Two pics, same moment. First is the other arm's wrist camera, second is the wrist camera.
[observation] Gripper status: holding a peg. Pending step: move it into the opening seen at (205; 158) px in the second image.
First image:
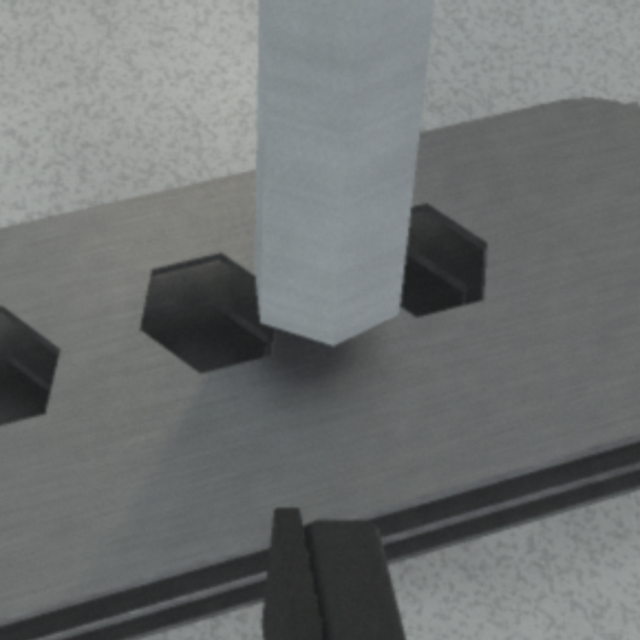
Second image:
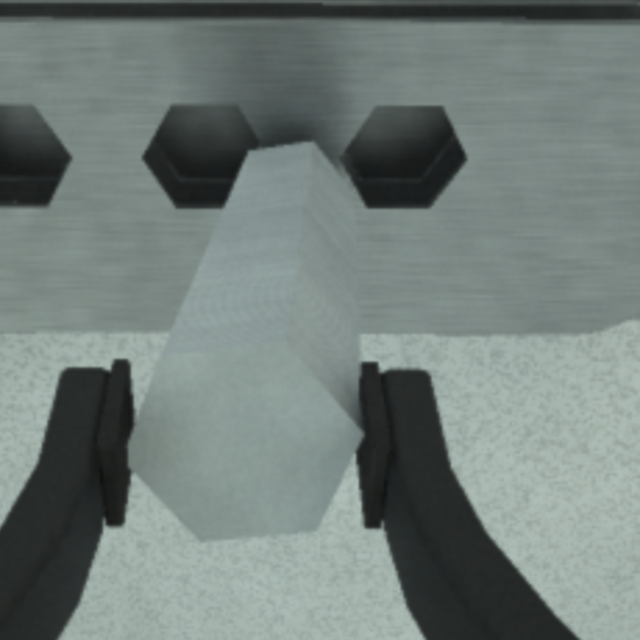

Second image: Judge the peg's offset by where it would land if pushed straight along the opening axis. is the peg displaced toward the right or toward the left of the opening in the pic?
toward the right
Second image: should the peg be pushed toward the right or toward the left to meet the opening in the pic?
toward the left
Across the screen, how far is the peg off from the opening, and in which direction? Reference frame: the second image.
19.7 mm to the right
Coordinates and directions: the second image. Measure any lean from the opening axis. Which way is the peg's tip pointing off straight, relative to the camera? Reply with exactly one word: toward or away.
away
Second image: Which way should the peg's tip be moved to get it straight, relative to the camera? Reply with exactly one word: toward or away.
toward
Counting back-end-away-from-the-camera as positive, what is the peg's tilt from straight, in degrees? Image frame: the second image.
-14 degrees
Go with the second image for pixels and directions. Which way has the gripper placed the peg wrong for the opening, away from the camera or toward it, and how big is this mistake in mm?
Away from the camera, 6.7 mm.
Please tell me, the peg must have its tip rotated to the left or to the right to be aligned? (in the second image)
To the left.
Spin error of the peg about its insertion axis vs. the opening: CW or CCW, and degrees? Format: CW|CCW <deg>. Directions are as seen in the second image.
CCW 10
